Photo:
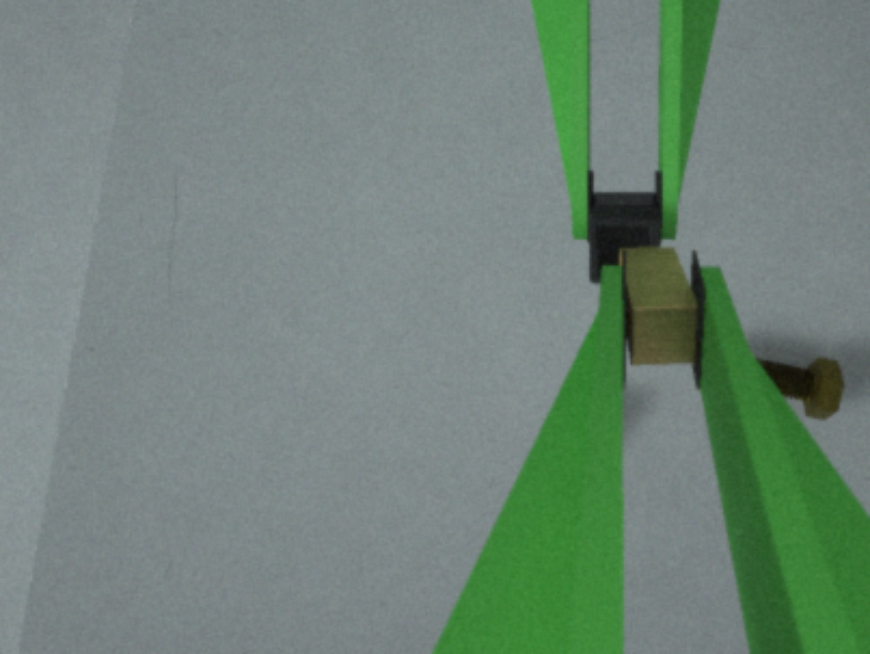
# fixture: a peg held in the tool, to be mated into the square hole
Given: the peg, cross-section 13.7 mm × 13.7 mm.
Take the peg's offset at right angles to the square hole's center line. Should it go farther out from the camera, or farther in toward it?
Farther in toward the camera, 1.7 mm.
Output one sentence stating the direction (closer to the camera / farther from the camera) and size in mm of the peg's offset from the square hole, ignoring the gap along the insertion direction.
The peg is 1.7 mm farther from the camera.
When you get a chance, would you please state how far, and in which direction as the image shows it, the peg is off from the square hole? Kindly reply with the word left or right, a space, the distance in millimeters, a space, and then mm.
right 5.3 mm
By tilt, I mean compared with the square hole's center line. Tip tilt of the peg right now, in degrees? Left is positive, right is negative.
+5°
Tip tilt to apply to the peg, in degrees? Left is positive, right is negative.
-5°
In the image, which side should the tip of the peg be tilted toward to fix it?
Right
